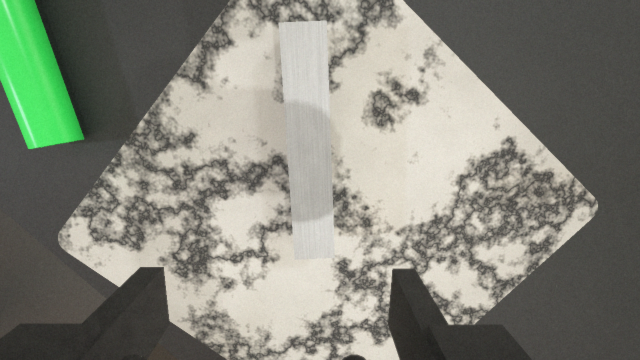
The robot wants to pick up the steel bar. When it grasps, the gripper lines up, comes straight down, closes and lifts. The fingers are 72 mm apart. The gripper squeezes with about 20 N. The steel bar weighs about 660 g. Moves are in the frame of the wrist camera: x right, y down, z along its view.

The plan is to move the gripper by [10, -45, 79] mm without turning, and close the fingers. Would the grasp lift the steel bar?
Yes.

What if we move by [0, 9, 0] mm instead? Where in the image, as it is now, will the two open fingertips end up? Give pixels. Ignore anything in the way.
[167, 323] and [389, 323]

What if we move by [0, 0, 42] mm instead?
[211, 262] and [369, 263]

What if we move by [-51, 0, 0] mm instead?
[9, 295] and [234, 296]

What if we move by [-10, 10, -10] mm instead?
[115, 340] and [361, 341]
